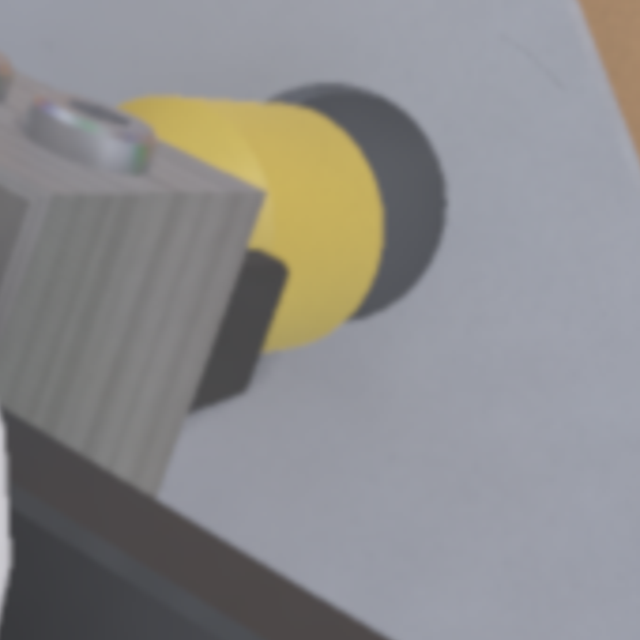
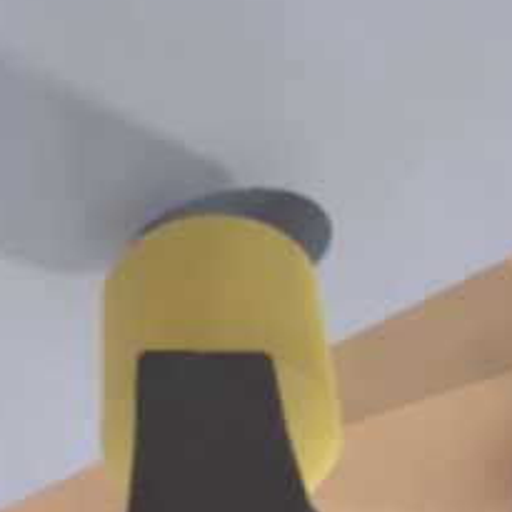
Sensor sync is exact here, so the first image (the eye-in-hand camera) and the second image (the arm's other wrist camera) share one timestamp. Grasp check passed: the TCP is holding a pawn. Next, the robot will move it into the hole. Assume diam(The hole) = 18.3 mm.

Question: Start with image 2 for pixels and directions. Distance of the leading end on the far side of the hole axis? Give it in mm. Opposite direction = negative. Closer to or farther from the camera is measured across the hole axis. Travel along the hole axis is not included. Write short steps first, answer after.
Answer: Leading end at (209, 298), hole at (226, 253)
Gap along the axis ≈ 5.4 mm
Pushed straight in, it lands at (197, 243)
Its miss has a component of 16.4 px to the near side
Scale that way ≈ 6.43 px/mm
Offset = 16.4 / 6.43 = 2.6 mm
=> -2.6
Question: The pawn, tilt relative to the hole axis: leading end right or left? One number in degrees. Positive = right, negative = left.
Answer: +5
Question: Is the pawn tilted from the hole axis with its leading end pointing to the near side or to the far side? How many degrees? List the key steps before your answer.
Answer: If it were straight, the pawn would be seen about 59° from end-on
It's seen about 41° from end-on
Its rear end leans 59 - 41 = 18° to the near side, so its leading end points to the far side
=> 18° to the far side
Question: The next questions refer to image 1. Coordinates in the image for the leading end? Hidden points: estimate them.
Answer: (276, 225)
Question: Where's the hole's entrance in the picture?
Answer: (327, 202)
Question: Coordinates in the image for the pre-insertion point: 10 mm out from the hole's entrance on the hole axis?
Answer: (305, 199)
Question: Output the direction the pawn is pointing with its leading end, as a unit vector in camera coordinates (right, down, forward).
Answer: [0.48, 0.10, 0.87]
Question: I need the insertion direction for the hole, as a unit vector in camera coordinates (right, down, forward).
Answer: [0.17, 0.14, 0.97]
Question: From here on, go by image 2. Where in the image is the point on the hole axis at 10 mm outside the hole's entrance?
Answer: (249, 354)
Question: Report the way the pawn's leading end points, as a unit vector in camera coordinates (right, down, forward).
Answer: [0.00, -0.73, 0.68]
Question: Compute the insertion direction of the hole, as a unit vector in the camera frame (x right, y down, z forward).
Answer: [-0.15, -0.89, 0.43]
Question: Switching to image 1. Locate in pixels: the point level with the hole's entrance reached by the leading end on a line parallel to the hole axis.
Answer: (289, 226)
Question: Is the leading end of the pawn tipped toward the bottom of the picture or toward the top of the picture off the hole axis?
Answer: Up
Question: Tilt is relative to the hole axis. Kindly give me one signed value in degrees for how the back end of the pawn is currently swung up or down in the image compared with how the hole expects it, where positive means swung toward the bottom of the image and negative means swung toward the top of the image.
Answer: +2°
